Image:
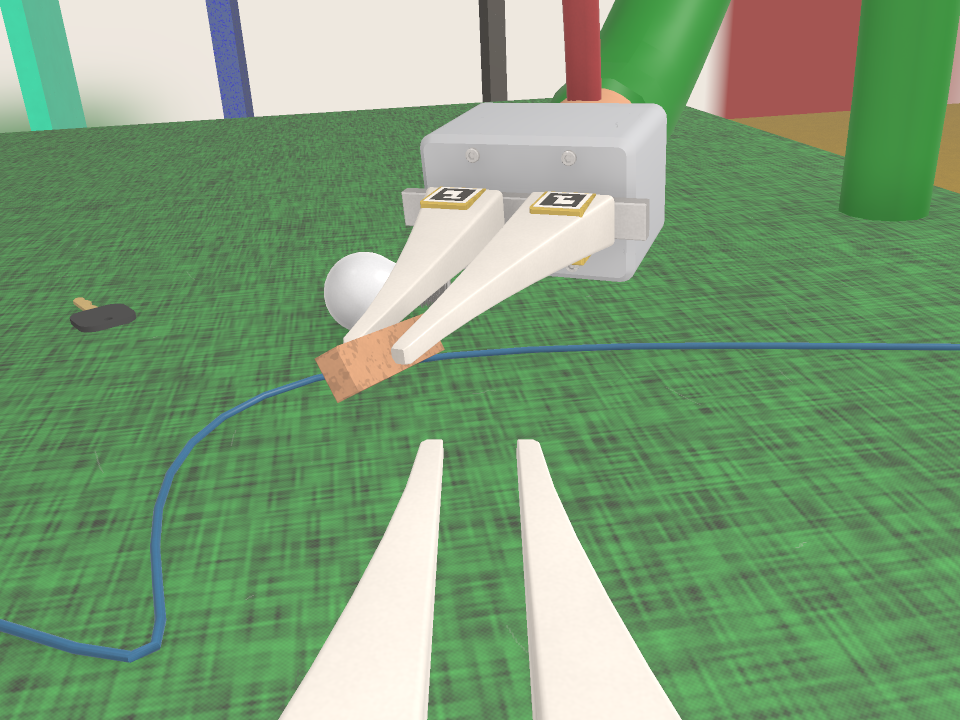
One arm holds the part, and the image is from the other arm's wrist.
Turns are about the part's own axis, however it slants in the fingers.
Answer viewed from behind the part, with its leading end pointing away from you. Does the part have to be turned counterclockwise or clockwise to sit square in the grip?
counterclockwise
